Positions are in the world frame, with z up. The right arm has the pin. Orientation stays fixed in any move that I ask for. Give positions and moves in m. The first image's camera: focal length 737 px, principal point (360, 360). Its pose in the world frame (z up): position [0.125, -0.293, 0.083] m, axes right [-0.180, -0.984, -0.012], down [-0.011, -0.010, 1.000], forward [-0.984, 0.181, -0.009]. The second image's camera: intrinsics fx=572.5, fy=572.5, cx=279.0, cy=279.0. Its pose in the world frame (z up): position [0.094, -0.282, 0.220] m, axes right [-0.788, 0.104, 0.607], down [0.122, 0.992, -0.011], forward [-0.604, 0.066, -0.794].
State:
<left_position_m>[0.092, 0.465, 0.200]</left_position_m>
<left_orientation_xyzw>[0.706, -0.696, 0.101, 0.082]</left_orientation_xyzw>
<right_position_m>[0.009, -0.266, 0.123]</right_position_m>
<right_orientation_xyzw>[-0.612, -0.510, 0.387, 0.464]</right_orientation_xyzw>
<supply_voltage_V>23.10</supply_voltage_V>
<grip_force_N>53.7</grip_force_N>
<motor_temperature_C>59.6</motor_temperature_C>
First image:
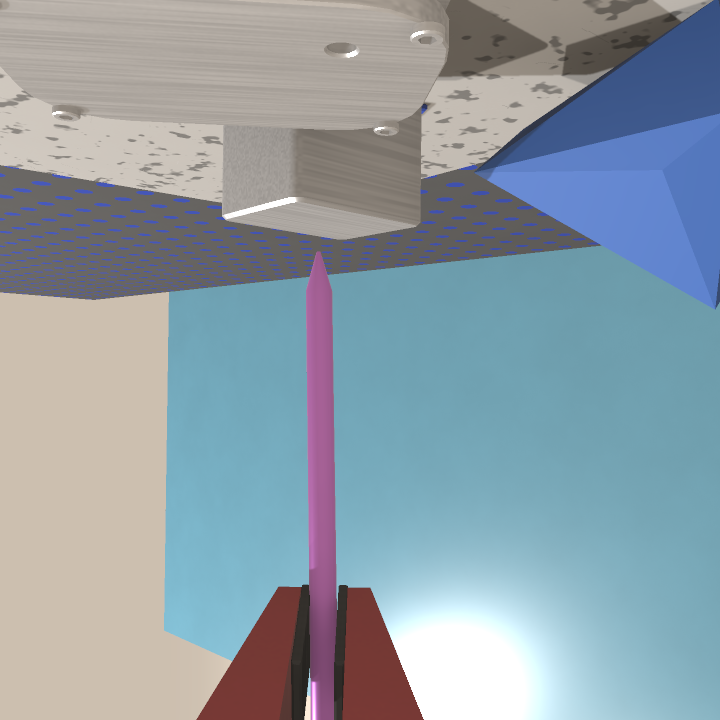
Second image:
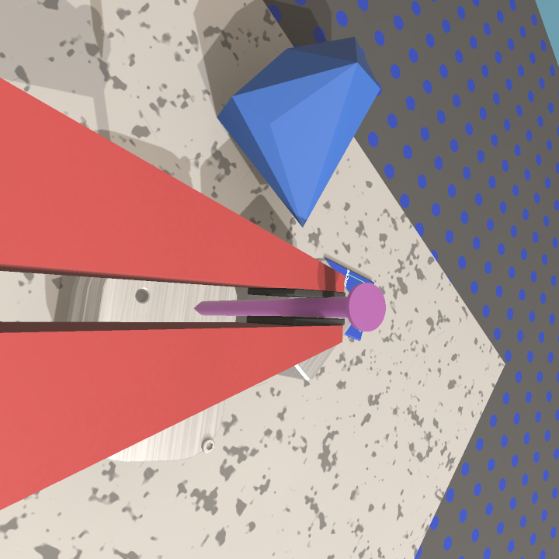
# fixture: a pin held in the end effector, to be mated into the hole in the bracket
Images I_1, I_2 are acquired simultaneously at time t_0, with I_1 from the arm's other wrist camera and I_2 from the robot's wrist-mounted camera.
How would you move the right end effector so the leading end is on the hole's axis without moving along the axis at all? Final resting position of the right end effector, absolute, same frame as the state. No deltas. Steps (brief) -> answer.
Now at [0.009, -0.266, 0.123]
Move by [0.003, -0.004, 0.000]
x: 0.009 + 0.003 = 0.012
y: -0.266 - 0.004 = -0.270
z: 0.123 + 0.000 = 0.123
=> [0.012, -0.270, 0.123]
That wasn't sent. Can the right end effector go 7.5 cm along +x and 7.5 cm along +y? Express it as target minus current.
[0.075, 0.075, 0.000]
